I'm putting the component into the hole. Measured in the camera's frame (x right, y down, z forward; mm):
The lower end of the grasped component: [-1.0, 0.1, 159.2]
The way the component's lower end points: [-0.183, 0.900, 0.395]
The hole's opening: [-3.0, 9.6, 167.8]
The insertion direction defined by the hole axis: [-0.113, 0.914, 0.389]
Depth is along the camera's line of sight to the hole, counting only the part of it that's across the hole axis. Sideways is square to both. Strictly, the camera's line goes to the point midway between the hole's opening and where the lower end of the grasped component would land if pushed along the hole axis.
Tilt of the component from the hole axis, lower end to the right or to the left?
left

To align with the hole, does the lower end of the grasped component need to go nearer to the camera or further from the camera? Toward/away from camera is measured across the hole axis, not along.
further

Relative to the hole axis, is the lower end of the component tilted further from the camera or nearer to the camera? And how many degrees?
0.5° further

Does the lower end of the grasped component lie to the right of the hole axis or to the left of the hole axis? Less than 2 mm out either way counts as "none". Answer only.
none
